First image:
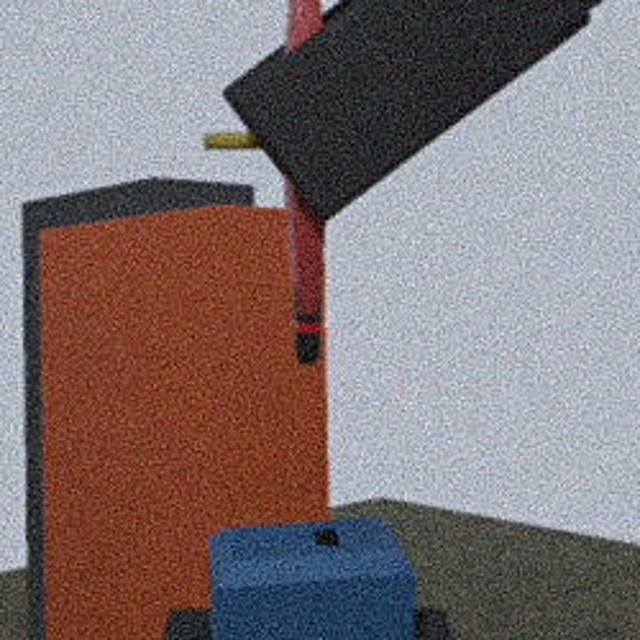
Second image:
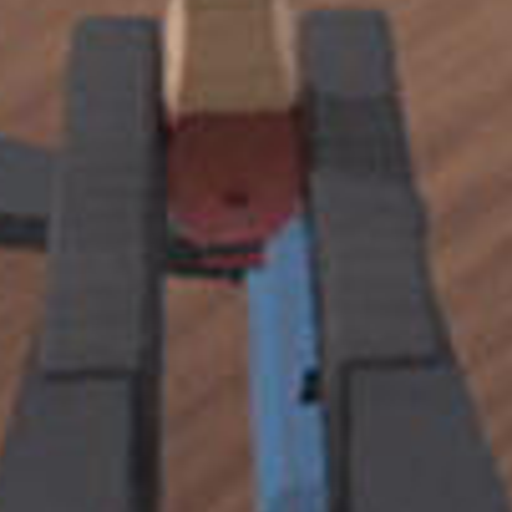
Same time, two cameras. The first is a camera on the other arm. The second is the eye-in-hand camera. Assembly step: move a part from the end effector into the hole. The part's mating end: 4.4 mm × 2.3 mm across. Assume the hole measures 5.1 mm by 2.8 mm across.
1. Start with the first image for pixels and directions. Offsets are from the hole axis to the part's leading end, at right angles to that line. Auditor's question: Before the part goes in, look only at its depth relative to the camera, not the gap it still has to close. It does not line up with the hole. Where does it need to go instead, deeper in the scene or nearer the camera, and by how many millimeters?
Deeper in the scene, 8 mm
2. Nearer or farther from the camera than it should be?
nearer
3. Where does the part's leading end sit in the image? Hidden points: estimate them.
[305, 361]
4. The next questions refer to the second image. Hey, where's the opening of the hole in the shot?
[328, 384]
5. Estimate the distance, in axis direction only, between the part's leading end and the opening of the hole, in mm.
24
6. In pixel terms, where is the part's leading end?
[236, 259]
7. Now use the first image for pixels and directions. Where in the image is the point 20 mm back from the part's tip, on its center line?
[304, 172]
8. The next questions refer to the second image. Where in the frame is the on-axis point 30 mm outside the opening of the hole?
[339, 280]
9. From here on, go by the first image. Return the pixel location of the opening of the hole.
[326, 537]
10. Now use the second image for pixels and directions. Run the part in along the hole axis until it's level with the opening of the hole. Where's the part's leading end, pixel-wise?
[238, 344]
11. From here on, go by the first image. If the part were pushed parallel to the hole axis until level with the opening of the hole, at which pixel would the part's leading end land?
[306, 569]
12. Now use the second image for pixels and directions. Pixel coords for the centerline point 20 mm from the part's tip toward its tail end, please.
[233, 171]
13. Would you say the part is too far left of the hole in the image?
Yes
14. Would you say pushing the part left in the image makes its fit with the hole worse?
Yes
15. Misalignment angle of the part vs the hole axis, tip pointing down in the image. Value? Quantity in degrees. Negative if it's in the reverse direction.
0
